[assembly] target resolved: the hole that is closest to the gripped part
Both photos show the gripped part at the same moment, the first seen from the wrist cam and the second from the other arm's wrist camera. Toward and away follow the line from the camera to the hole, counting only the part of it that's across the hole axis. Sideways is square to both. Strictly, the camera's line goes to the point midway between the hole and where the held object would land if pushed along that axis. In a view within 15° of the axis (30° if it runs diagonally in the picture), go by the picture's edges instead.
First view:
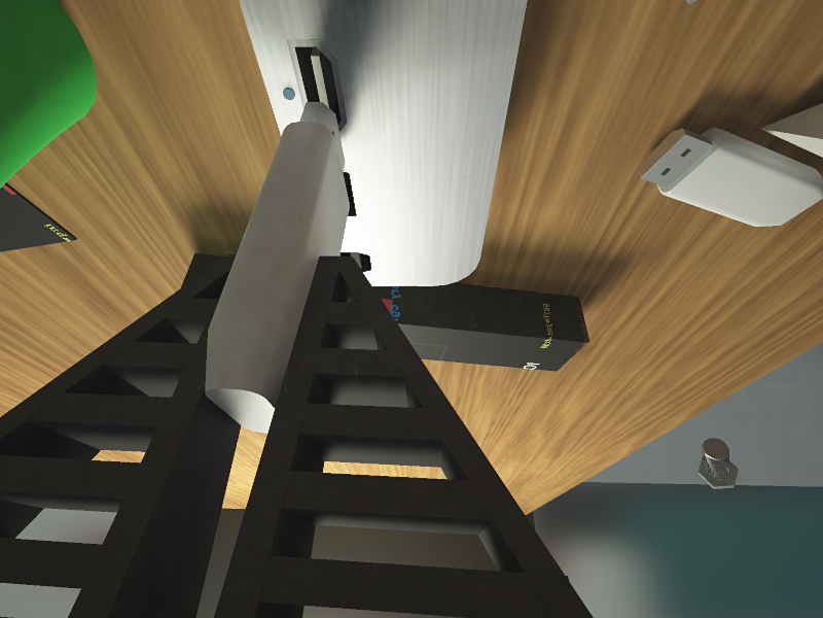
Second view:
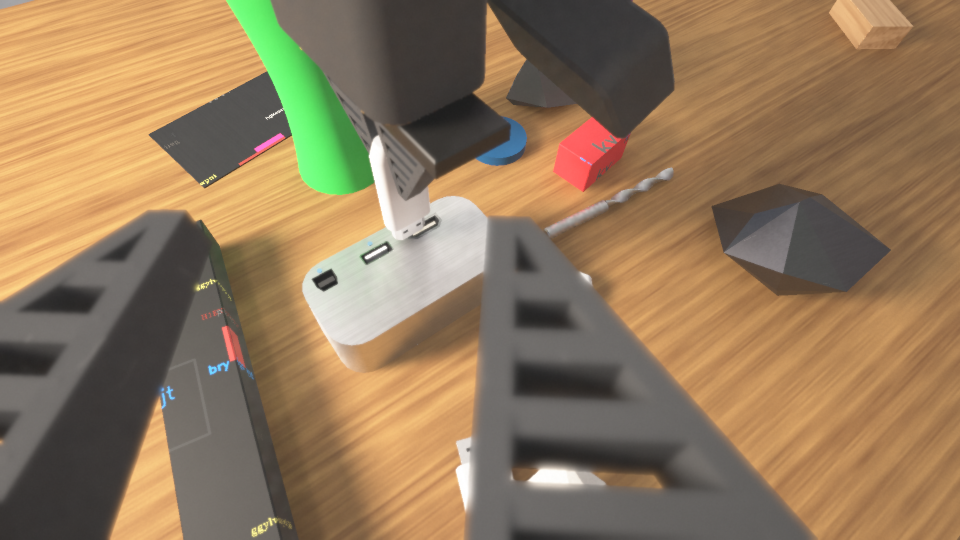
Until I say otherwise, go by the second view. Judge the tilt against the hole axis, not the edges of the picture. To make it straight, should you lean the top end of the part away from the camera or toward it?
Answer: toward
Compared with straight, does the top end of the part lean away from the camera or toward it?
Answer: away
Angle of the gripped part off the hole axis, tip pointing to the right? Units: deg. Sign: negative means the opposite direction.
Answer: 1.0
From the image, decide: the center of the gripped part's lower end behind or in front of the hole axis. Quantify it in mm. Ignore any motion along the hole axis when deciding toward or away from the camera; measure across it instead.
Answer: 3.5 mm in front
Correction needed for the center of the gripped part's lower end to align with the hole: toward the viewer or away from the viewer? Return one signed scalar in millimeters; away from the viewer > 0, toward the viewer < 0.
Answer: 3.5
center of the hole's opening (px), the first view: [321, 93]
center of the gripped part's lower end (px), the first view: [328, 138]
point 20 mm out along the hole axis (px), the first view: [301, 170]
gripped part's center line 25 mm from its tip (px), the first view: [299, 244]
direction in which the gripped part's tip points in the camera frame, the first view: [0.06, -0.83, 0.55]
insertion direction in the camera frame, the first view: [0.02, -0.83, 0.56]
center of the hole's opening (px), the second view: [423, 227]
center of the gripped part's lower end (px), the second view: [410, 231]
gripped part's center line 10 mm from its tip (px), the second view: [407, 215]
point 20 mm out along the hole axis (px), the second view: [420, 195]
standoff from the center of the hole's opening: 2.9 mm
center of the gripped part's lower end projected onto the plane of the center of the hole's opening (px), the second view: [410, 235]
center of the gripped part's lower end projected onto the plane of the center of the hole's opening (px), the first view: [330, 128]
